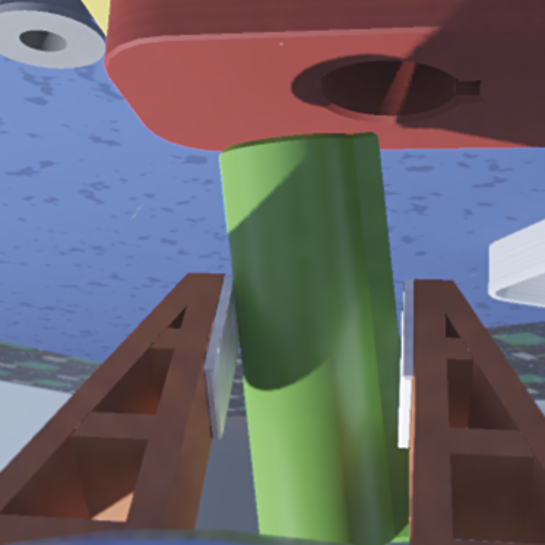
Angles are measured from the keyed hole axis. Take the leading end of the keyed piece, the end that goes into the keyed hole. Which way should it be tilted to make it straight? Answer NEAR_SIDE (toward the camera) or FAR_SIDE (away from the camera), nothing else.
FAR_SIDE
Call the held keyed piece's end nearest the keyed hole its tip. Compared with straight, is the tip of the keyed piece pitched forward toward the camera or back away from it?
The tip is pitched forward toward the camera.
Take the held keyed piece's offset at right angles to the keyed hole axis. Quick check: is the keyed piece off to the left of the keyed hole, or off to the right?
It's off to the left.
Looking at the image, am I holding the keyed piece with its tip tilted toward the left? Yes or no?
Yes
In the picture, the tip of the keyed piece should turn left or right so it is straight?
right
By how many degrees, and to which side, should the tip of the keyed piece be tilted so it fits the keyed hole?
9° to the right
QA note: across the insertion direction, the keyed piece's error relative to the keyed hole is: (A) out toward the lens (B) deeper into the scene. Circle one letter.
A
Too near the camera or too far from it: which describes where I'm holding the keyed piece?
Too near the camera.
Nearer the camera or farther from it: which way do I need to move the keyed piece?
Farther from it.
